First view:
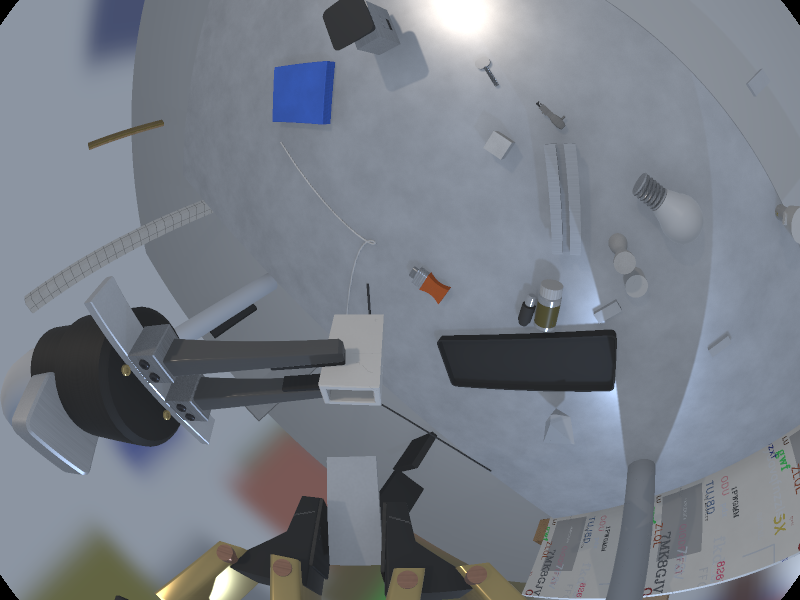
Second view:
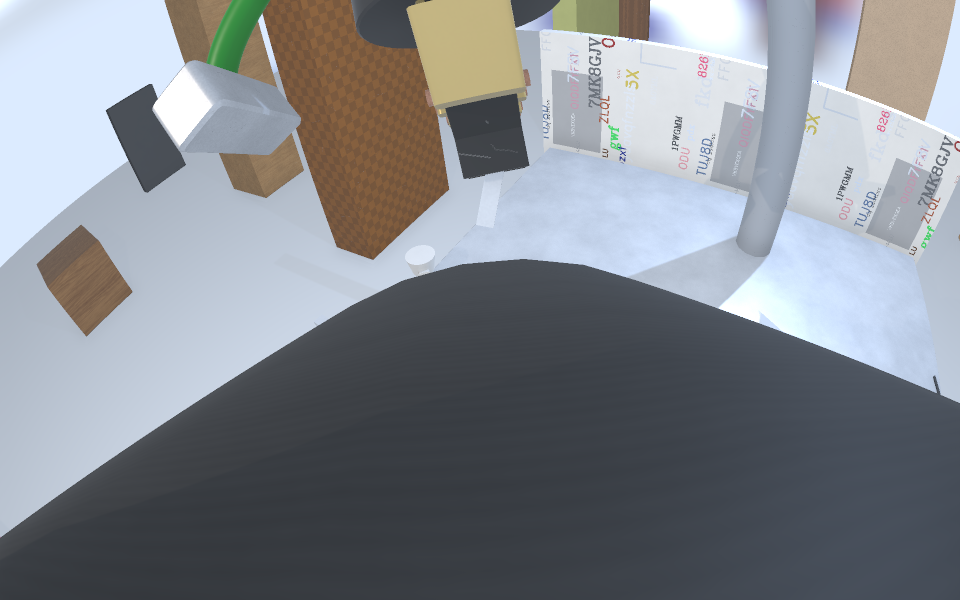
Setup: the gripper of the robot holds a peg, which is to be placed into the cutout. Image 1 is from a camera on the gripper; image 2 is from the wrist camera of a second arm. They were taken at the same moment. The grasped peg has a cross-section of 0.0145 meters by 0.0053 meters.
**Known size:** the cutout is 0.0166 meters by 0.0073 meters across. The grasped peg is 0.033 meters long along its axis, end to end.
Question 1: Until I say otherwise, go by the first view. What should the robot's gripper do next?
Swing the peg's rear end 7° left and 10° toward the camera, pivoting on its tip. Move the peg 2.7 mm left and 3.2 mm away from the camera. Then push it straight in.
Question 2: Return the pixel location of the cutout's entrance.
(350, 396)
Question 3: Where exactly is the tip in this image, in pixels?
(352, 458)
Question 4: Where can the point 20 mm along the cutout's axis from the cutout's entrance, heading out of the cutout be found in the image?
(344, 447)
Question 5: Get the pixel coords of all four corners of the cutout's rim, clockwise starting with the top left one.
(325, 389), (373, 391), (374, 402), (329, 400)
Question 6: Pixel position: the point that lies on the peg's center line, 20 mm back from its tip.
(355, 522)
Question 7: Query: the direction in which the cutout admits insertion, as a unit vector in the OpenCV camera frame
[0.00, -0.62, 0.78]
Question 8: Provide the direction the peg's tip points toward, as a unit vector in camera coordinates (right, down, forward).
[-0.08, -0.75, 0.65]
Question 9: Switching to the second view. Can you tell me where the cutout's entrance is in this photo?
(493, 304)
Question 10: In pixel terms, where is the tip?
(485, 226)
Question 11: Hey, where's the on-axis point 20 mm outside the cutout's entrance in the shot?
(493, 242)
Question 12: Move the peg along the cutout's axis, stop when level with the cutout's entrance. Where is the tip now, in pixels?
(485, 302)
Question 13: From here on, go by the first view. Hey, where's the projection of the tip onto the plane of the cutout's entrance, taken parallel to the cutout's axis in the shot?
(358, 392)
